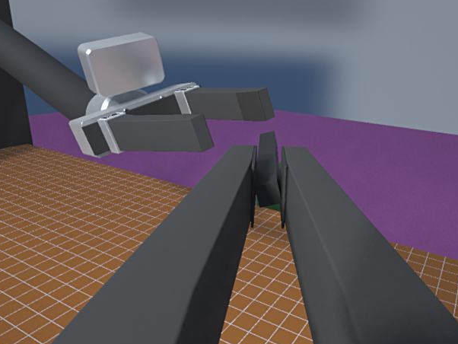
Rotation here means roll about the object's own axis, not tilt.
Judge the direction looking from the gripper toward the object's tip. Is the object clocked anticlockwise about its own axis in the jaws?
yes
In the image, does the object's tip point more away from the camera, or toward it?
away
